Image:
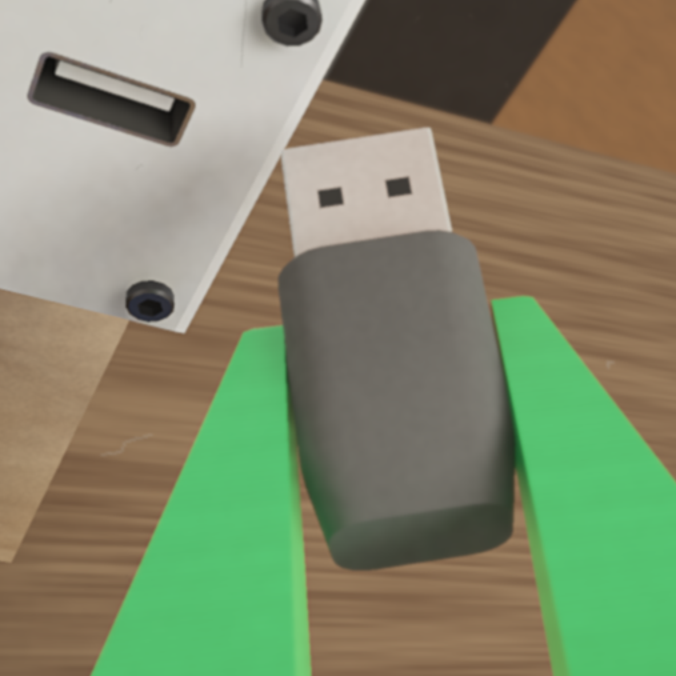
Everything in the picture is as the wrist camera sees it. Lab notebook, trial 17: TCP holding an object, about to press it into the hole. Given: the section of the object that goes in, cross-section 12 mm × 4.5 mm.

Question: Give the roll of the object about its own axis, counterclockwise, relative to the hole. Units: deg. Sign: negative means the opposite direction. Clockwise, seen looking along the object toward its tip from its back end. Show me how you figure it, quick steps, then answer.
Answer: Across its tip, its midline runs from (283, 167) to (431, 144)
Matched to the hole, that would run from (289, 137) to (421, 172)
So it's rolled about 32° counterclockwise
Answer: 32
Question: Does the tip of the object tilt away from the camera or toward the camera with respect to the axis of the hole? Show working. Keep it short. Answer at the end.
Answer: Tip at (357, 155)
30 mm back along its center line: (412, 483)
If it were straight, that would be at (399, 457)
The difference has a component of 29.5 px away from the camera
At about 8.47 px/mm, that's 29.5 / 8.47 = 3.5 mm
Its back end leans asin(3.5 / 30) = 7° that way, so its tip points toward the camera
Answer: Toward
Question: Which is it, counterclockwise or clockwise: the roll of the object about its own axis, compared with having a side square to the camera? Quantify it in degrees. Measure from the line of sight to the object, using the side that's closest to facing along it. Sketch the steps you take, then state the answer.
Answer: Across its tip, its midline runs from (283, 167) to (431, 144)
Square to the camera, that would run from (284, 168) to (431, 143)
So it's rolled about 2° clockwise
Answer: 2° clockwise
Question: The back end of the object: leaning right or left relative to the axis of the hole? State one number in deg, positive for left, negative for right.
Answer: -2
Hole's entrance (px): (112, 101)
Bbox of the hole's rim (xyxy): [30, 54, 192, 144]
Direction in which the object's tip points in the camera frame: [-0.14, -0.89, 0.44]
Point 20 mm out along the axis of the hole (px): (109, 277)
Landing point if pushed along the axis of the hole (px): (348, 87)
